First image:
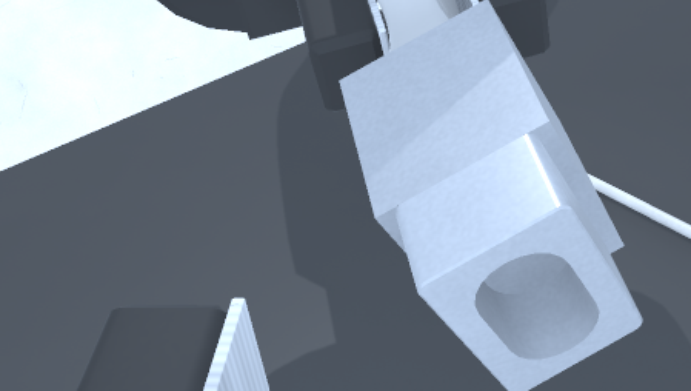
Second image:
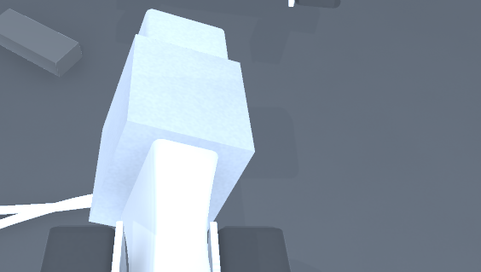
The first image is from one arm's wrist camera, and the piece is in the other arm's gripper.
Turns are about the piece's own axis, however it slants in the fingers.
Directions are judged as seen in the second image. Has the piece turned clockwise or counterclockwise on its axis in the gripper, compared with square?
Clockwise

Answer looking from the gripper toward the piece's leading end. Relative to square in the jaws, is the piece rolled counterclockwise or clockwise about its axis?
Clockwise
